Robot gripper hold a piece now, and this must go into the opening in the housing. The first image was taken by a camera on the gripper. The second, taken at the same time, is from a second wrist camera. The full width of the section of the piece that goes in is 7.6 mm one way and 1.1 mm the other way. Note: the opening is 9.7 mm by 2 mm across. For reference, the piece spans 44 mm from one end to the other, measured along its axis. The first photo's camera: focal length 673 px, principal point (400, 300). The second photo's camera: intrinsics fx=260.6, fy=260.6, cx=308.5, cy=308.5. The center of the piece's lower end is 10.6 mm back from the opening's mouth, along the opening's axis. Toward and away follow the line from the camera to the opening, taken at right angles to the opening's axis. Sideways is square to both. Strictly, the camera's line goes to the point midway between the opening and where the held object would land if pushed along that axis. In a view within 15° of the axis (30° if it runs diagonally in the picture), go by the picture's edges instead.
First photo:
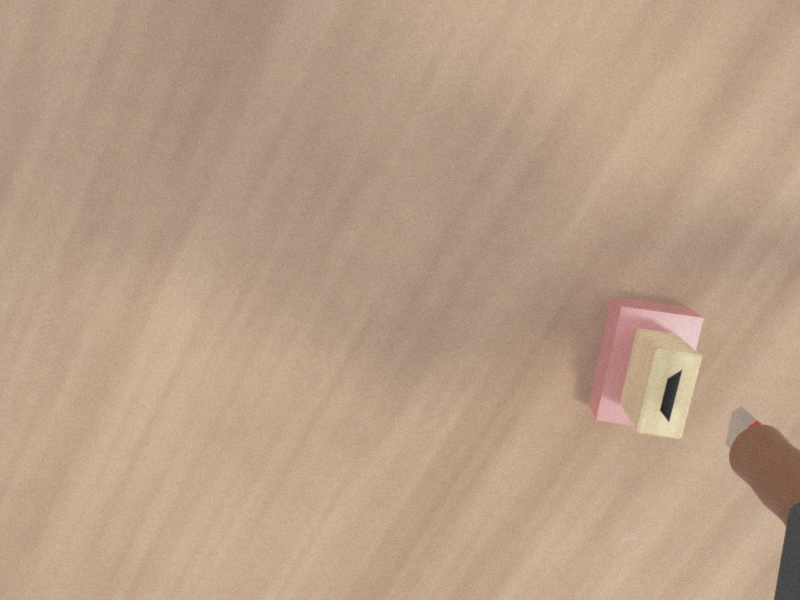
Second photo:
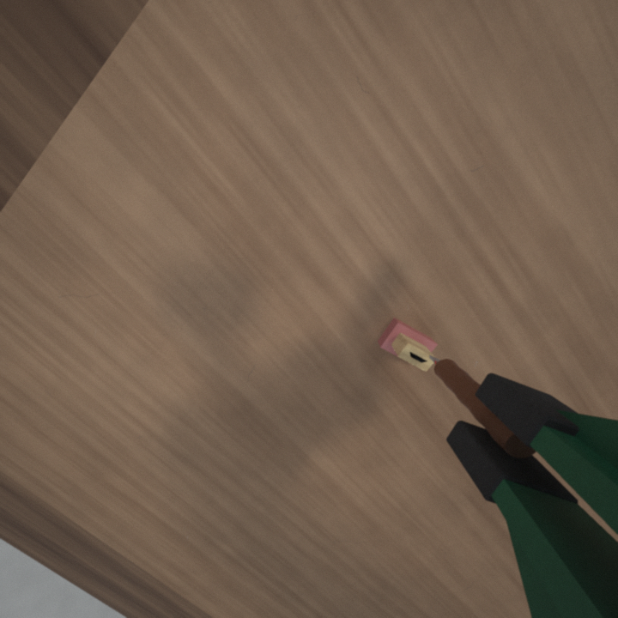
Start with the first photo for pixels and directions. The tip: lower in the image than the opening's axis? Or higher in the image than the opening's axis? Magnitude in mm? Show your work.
Tip at (732, 428), opening at (669, 395)
Gap along the axis ≈ 10.6 mm
Pushed straight in, it lands at (706, 400)
Its miss has a component of 4.6 px toward the bottom of the picture
Scale that way ≈ 5.61 px/mm
Offset = 4.6 / 5.61 = 0.8 mm
Answer: 0.8 mm lower
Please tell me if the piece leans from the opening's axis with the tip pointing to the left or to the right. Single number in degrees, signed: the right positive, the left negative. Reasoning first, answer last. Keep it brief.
Tip at (732, 428)
10 mm back along its center line: (765, 460)
If it were straight, that would be at (761, 459)
The difference has a component of 4.1 px to the right
At about 7.5 px/mm, that's 4.1 / 7.5 = 0.5 mm
Its rear end leans asin(0.5 / 10) = 3° that way, so its tip points to the left
Answer: -3
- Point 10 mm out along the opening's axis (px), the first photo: (690, 420)
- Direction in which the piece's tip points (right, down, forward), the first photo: [0.01, -0.27, 0.96]
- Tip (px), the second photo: (436, 359)
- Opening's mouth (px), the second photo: (417, 358)
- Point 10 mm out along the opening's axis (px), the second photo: (426, 370)
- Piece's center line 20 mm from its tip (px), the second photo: (464, 387)
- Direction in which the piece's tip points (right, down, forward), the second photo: [0.01, -0.27, 0.96]
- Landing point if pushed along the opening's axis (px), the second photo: (426, 347)
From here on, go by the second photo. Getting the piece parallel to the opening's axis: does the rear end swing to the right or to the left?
Left
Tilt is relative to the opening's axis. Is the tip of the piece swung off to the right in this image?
No.
